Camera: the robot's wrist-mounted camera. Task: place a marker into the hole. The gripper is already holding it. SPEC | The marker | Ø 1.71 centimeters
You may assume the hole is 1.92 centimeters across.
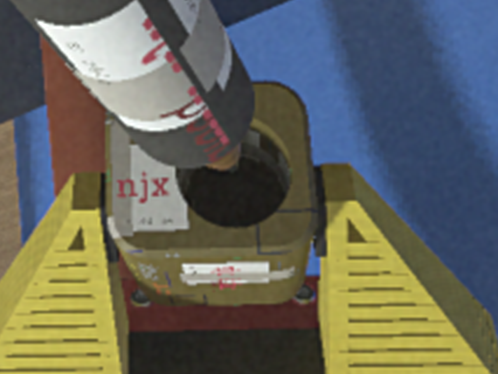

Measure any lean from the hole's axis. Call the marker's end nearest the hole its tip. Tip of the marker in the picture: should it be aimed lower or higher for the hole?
higher
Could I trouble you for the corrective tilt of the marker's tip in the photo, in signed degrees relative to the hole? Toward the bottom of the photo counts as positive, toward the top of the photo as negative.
-2.5°
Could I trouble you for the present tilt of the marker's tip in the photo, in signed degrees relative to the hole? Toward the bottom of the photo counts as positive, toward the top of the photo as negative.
+2.5°
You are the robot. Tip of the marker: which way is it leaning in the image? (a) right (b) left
a
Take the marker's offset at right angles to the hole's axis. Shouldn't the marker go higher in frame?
Yes
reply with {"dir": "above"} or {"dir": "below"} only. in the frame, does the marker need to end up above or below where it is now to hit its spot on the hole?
{"dir": "above"}
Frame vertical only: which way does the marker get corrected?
Toward the top
